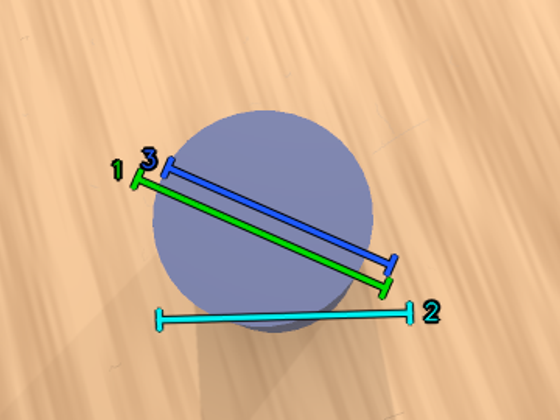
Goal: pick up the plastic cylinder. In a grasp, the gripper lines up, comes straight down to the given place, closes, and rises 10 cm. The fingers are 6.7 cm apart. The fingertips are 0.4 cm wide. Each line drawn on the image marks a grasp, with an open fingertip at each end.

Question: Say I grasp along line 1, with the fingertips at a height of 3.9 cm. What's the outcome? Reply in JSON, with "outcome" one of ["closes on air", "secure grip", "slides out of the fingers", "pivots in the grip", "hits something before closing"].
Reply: {"outcome": "secure grip"}
